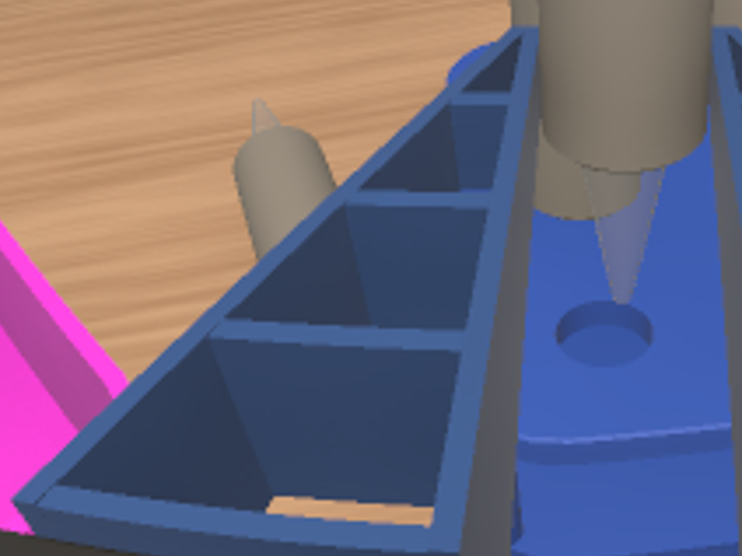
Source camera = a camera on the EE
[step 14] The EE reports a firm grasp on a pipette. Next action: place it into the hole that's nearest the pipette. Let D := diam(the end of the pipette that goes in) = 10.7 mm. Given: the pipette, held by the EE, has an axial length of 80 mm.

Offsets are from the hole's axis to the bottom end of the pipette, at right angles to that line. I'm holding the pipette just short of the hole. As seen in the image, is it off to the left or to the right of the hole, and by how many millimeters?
To the right, 2.1 mm
